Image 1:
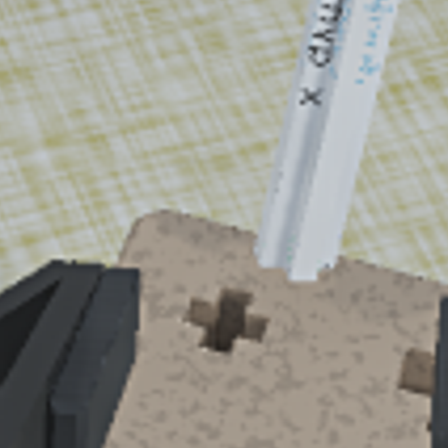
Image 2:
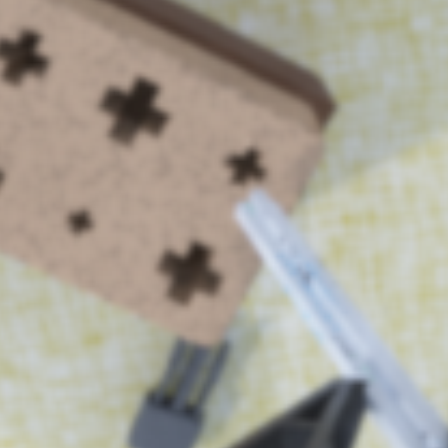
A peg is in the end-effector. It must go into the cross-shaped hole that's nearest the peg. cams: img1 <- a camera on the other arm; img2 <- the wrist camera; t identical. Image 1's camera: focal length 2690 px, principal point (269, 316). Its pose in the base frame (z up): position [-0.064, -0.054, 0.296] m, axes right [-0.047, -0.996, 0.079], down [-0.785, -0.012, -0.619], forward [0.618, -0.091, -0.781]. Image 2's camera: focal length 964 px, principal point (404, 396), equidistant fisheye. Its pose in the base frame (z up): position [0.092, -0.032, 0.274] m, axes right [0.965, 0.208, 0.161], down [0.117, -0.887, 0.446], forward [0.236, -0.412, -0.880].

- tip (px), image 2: (254, 207)
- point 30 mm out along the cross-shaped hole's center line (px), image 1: (248, 114)
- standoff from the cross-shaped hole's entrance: 6 mm
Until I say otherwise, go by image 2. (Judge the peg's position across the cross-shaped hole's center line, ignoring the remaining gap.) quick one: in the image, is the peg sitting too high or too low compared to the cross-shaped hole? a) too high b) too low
b
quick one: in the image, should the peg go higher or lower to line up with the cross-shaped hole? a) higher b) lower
a
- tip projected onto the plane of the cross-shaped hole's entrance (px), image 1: (287, 300)
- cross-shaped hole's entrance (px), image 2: (246, 167)
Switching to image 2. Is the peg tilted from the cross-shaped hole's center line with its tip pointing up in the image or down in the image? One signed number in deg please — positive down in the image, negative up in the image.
-11
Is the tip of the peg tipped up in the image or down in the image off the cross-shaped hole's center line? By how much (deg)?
up, 11°
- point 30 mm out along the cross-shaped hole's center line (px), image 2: (247, 207)
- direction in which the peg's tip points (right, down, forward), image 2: [-0.43, -0.57, 0.70]
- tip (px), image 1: (292, 264)
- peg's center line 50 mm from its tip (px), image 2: (354, 345)
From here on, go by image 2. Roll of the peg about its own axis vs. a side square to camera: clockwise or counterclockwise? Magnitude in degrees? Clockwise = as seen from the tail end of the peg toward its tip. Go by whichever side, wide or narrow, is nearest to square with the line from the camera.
clockwise, 35°
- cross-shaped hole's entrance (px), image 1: (226, 318)
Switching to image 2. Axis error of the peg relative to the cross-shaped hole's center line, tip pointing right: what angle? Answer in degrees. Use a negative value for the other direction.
-16
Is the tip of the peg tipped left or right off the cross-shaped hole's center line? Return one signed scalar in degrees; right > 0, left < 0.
-16
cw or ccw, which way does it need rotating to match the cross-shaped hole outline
cw
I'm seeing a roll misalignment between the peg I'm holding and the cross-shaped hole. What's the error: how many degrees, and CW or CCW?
26° CCW
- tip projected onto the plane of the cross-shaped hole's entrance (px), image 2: (253, 199)
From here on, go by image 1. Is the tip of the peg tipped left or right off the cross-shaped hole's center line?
left
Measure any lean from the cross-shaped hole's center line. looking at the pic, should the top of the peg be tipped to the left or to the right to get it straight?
left
